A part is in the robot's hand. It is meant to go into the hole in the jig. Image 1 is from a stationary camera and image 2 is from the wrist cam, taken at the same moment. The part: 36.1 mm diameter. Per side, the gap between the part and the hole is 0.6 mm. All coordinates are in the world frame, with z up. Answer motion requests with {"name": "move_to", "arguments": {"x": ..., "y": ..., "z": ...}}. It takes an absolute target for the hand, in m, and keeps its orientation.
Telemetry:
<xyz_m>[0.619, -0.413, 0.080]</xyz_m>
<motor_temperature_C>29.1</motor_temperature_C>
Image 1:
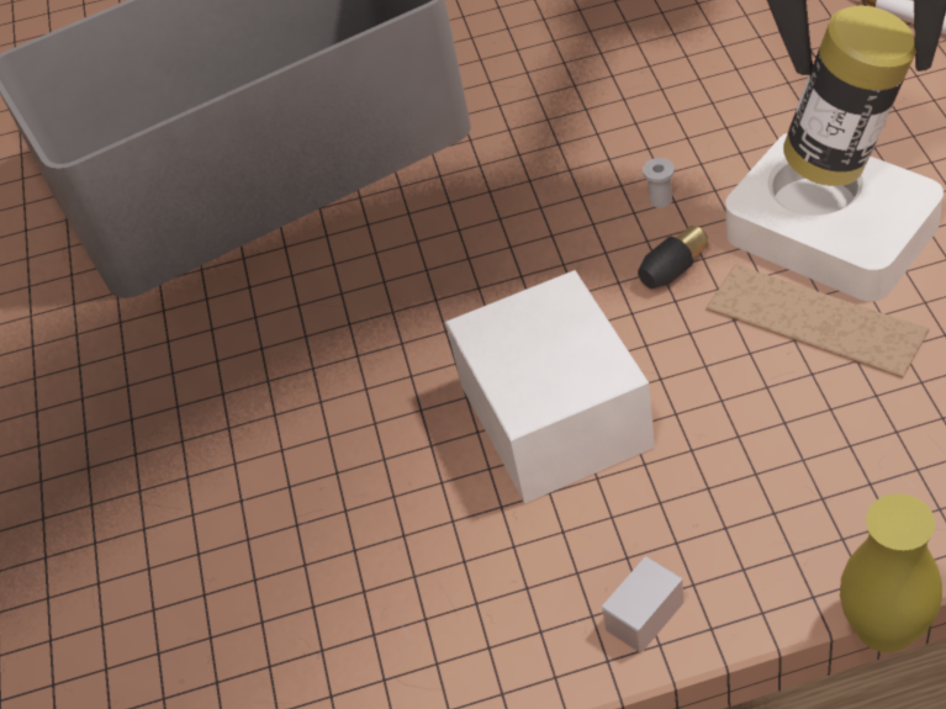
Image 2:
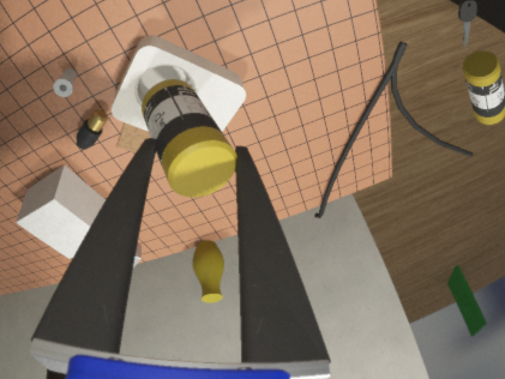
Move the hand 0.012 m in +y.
{"name": "move_to", "arguments": {"x": 0.619, "y": -0.401, "z": 0.080}}
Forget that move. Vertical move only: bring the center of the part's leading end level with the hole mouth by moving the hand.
{"name": "move_to", "arguments": {"x": 0.619, "y": -0.413, "z": 0.066}}
